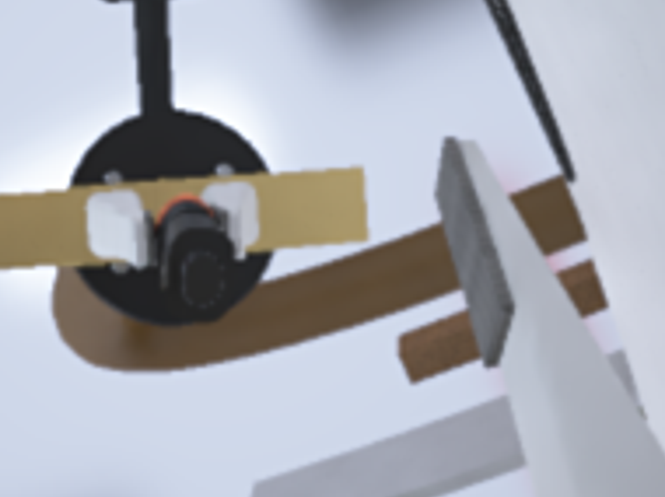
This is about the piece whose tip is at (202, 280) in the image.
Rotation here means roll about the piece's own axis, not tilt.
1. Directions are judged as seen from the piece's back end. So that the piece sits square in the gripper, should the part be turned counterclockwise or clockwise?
clockwise

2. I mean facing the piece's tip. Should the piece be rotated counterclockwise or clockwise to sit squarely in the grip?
counterclockwise

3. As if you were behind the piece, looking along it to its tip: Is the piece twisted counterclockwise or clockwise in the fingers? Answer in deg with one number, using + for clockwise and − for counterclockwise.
-10
